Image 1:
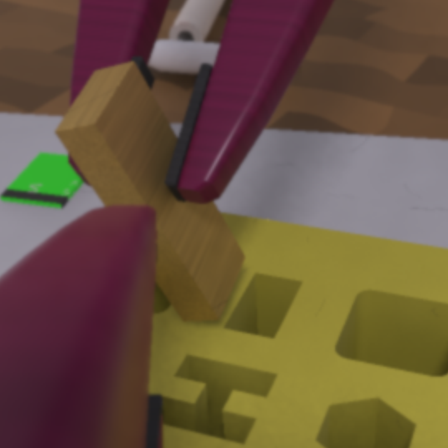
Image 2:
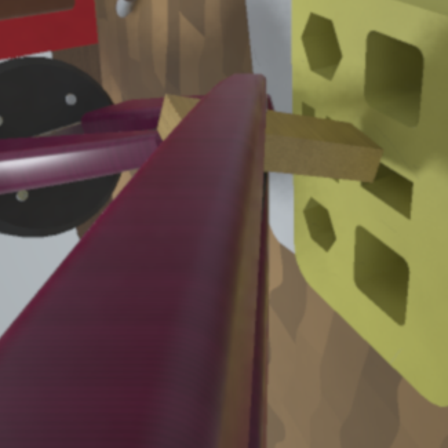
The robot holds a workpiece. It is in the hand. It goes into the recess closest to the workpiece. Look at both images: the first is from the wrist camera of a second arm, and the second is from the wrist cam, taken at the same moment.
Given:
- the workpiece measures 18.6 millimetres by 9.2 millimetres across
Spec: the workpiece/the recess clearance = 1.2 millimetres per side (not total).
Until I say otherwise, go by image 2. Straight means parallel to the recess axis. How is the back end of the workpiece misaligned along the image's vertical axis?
Tilted up

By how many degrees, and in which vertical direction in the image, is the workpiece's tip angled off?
22° down

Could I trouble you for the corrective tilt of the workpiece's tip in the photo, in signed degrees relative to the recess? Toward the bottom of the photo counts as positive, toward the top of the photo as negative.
-22°

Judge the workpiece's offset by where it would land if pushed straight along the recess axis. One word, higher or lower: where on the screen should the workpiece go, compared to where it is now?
lower

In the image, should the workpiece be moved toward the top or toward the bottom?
Bottom
